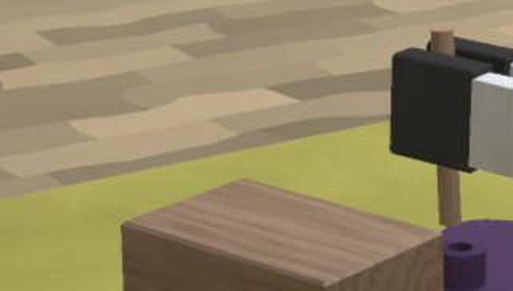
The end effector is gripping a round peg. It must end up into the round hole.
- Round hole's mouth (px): (460, 246)
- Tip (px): (450, 222)
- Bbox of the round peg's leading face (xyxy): [439, 219, 461, 226]
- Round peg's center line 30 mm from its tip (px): (443, 76)
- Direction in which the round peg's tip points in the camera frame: [0.05, 0.98, 0.22]
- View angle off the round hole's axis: 69 degrees
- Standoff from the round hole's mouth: 6.3 mm
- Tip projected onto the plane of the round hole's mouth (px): (450, 252)
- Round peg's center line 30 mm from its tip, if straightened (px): (450, 77)
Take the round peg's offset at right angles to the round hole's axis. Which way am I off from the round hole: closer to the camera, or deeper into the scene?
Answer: Closer to the camera.
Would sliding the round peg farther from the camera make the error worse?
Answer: No
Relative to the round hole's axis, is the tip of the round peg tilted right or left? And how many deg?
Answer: Right, 3 degrees
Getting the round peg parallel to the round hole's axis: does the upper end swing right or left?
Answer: Right
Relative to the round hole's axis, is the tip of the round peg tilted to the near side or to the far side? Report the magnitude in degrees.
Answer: Near side, 2 degrees
